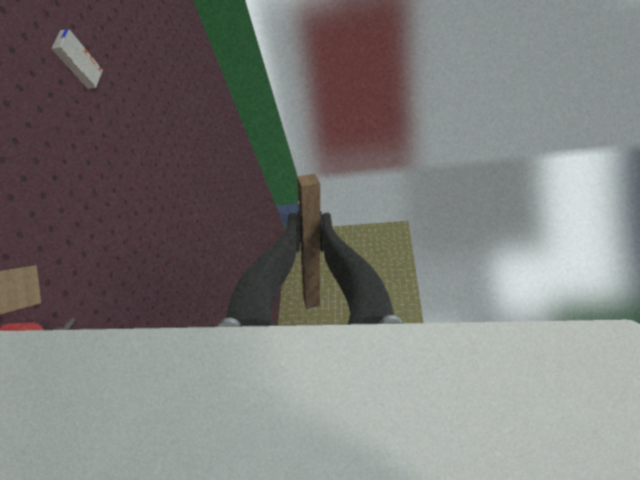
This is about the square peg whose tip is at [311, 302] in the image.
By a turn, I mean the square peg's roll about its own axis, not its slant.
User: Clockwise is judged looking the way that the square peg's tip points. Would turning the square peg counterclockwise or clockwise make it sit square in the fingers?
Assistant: clockwise
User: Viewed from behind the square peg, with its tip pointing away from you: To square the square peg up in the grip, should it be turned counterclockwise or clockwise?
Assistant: clockwise
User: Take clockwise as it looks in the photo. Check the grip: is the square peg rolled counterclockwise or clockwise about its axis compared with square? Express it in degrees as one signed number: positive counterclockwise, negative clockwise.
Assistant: +15
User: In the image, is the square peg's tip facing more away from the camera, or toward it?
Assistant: away
